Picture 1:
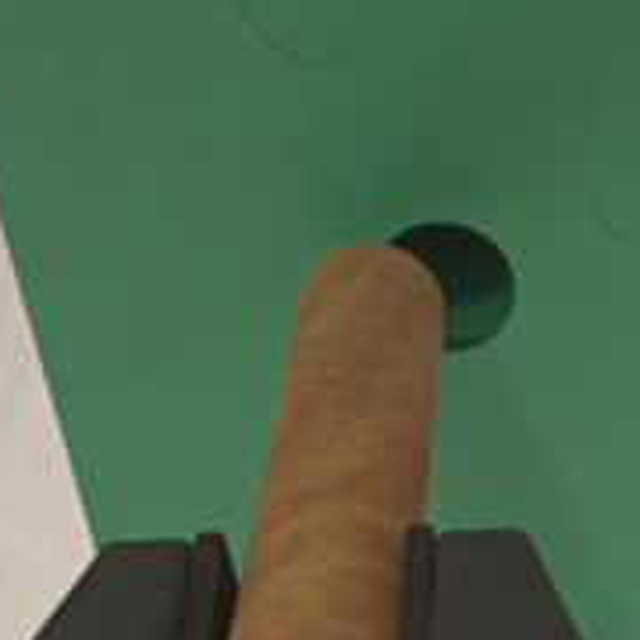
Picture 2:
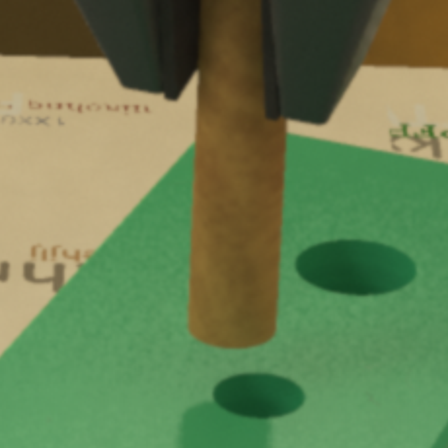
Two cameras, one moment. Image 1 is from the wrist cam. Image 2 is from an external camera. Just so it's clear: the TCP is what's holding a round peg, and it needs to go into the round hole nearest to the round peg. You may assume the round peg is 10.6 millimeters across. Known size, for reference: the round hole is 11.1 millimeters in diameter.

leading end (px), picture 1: (372, 308)
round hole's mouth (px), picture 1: (444, 288)
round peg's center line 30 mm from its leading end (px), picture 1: (334, 560)
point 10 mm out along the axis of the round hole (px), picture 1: (437, 359)
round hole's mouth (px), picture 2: (258, 395)
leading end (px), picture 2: (231, 327)
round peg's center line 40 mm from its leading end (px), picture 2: (246, 18)
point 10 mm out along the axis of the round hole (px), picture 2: (262, 321)
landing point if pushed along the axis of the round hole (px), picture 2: (229, 378)
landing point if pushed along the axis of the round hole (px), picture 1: (379, 261)

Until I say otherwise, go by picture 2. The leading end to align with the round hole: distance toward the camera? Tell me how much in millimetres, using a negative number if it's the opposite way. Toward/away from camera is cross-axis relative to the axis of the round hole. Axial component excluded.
4

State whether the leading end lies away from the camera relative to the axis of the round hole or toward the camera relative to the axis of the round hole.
away

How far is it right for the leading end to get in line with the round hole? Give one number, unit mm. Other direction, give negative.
4
